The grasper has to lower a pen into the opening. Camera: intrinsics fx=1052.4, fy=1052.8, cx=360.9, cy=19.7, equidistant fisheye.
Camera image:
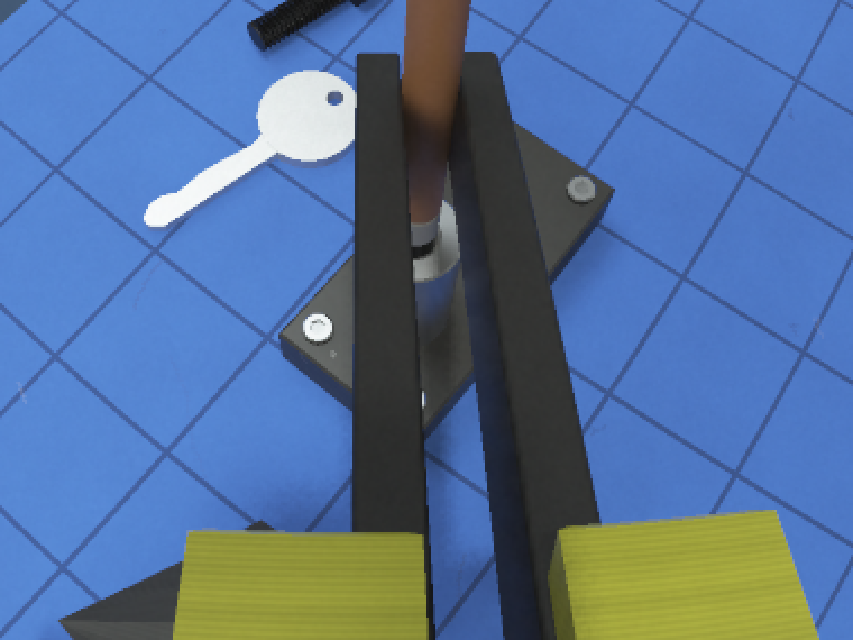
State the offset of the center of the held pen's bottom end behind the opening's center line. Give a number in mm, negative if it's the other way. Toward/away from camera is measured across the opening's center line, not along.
0.0
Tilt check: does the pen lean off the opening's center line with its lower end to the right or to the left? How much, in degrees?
0°
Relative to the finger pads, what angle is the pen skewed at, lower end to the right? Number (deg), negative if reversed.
0
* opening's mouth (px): x=414, y=234
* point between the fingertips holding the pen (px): x=424, y=107
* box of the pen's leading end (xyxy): [399, 213, 431, 242]
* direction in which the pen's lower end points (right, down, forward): [0.00, 0.59, 0.81]
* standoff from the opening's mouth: 2.6 mm
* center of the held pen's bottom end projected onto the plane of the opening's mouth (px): x=414, y=234
